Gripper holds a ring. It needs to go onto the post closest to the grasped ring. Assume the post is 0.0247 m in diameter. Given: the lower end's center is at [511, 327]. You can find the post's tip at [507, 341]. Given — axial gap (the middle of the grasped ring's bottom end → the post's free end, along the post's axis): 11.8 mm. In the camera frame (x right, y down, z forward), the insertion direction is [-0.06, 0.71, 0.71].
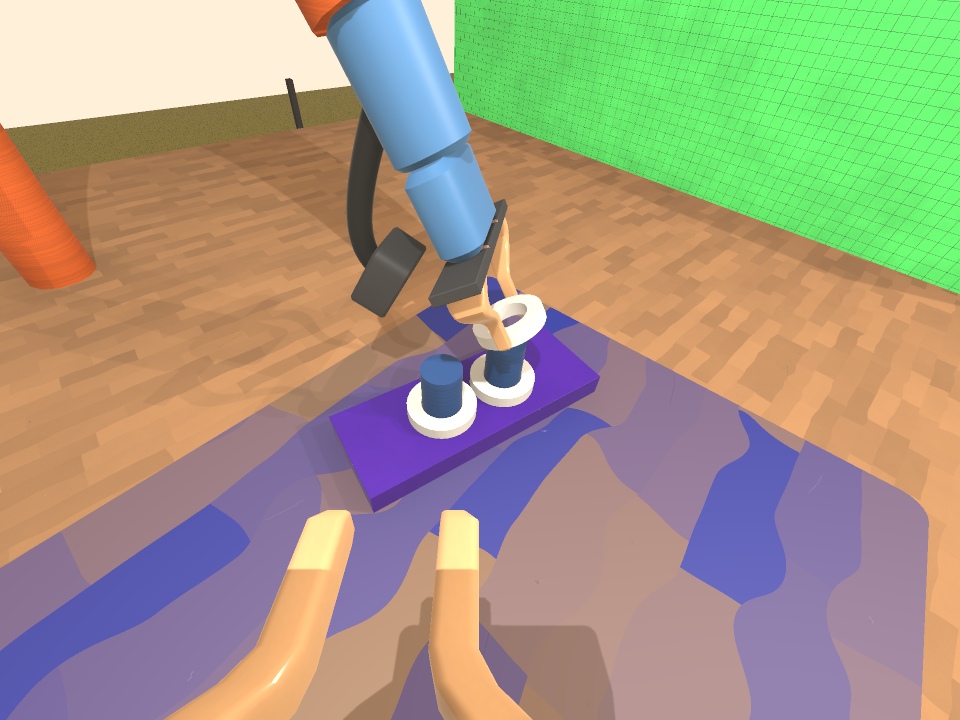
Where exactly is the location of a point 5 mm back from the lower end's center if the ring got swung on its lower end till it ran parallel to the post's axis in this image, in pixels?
[512, 320]

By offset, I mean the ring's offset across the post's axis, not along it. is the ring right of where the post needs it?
yes

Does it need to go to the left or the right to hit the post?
left

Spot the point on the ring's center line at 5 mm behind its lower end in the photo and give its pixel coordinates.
[508, 320]

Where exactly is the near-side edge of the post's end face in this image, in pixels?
[505, 354]

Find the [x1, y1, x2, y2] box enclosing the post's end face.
[487, 328, 526, 355]

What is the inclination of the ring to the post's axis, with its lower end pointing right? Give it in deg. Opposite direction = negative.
28

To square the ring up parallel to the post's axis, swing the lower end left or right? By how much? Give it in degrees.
28° left

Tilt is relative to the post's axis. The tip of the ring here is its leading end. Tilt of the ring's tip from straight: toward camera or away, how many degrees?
Toward, 6°

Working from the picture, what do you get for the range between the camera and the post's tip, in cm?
25.5 cm

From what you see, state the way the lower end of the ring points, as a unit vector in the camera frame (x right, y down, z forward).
[0.40, 0.75, 0.53]

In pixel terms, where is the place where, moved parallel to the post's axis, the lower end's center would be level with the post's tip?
[509, 341]

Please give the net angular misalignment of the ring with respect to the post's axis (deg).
28
